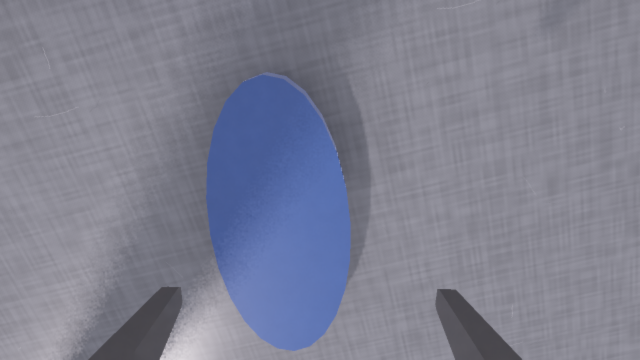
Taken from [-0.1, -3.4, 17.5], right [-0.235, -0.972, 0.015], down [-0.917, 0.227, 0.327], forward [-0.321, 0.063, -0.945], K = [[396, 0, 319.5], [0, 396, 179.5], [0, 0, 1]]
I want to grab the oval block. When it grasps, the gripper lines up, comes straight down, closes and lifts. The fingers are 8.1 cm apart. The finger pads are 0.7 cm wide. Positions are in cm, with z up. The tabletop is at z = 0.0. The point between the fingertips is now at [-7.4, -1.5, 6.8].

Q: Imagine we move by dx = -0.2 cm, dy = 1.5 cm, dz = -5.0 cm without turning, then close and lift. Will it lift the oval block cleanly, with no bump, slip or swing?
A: No

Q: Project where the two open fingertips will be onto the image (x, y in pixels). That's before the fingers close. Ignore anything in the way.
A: [186, 237] and [369, 239]

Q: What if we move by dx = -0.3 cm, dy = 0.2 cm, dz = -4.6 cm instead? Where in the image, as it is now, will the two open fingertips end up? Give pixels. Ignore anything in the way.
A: [212, 236] and [400, 238]

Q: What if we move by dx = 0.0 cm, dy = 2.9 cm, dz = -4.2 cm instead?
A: [148, 248] and [340, 250]

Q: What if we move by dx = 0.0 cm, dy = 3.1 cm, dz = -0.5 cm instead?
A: [97, 304] and [339, 306]
